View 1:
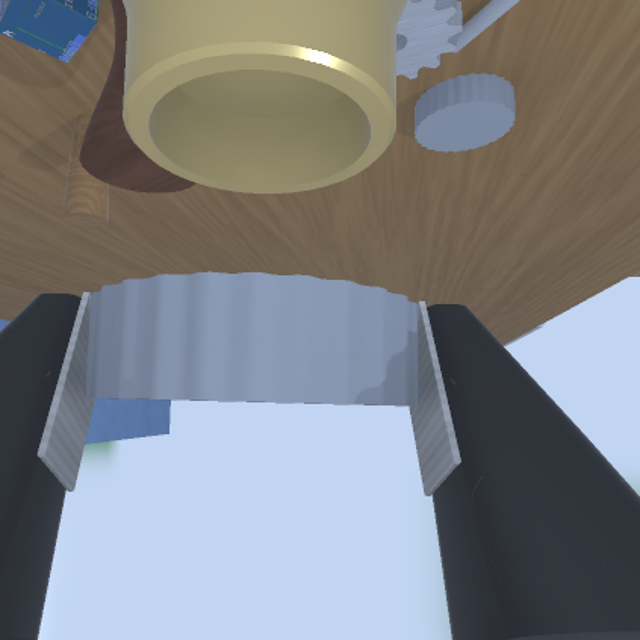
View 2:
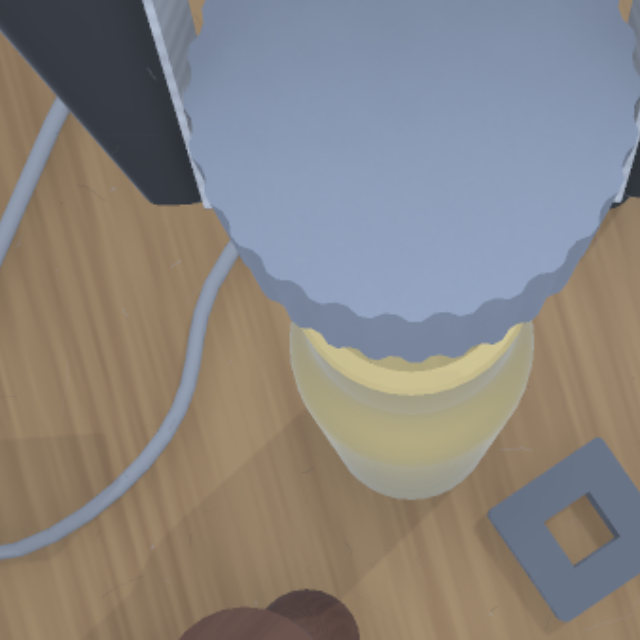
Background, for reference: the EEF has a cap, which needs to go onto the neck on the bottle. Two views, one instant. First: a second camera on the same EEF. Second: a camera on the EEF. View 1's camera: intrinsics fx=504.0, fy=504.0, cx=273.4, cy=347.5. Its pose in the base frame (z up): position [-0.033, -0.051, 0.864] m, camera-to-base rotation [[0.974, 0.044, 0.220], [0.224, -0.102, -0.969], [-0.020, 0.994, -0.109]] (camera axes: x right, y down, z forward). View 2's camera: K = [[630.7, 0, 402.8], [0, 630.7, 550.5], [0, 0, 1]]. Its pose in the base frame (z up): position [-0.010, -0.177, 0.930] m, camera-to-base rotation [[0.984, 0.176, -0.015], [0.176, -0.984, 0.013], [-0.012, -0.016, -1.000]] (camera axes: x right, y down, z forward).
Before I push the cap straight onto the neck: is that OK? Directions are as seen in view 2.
Yes. It's lined up and straight, so push it straight on.
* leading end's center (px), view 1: [256, 312]
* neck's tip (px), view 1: [260, 141]
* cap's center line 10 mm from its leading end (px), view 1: [254, 375]
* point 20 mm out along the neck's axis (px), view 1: [257, 261]
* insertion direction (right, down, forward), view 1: [0.02, -0.99, 0.11]
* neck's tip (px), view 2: [411, 270]
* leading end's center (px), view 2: [411, 173]
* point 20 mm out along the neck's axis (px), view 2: [411, 206]
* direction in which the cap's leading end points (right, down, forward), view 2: [0.02, 0.02, 1.00]
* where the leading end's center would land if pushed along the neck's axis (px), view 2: [411, 273]
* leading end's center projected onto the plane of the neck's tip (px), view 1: [260, 142]
